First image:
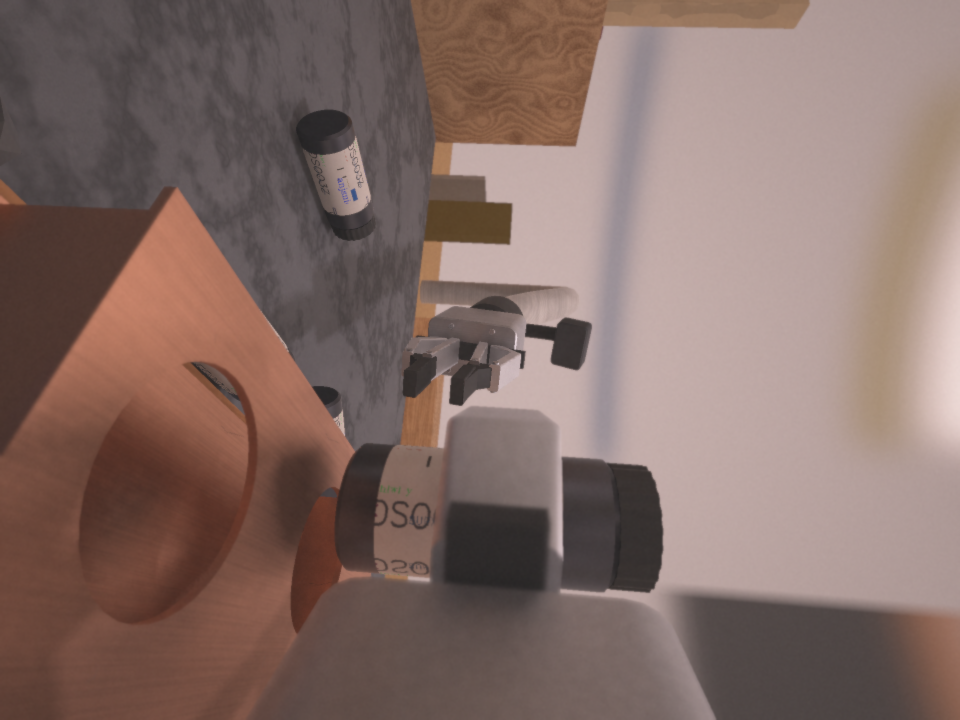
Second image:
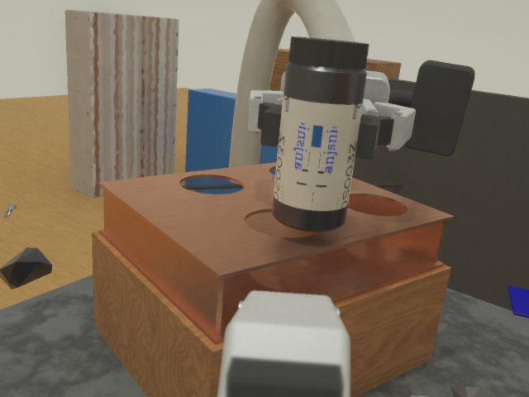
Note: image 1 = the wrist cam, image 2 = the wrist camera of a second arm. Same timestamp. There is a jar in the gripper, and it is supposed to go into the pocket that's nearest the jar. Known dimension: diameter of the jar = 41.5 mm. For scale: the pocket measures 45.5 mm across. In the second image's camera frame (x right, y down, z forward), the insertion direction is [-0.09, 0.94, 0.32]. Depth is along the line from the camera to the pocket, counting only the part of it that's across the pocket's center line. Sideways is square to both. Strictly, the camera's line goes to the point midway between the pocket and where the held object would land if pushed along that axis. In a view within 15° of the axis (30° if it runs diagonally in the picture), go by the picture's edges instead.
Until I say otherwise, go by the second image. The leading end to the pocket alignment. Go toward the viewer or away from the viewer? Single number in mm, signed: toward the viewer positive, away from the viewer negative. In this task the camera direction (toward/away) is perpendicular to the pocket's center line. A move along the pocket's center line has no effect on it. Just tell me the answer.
-10
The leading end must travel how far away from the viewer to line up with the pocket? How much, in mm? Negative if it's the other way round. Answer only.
10
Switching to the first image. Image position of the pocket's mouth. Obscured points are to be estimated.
[322, 558]
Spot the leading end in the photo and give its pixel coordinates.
[354, 504]
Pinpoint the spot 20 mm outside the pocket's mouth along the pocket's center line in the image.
[382, 563]
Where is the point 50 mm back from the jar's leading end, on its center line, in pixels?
[501, 515]
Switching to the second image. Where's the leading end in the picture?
[308, 219]
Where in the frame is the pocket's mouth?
[283, 222]
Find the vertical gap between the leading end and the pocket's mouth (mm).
8 mm
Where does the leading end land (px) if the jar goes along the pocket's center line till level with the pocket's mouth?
[306, 231]
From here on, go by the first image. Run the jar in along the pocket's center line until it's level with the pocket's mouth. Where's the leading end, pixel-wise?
[332, 502]
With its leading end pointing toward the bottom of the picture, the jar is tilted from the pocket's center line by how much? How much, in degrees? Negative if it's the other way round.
0
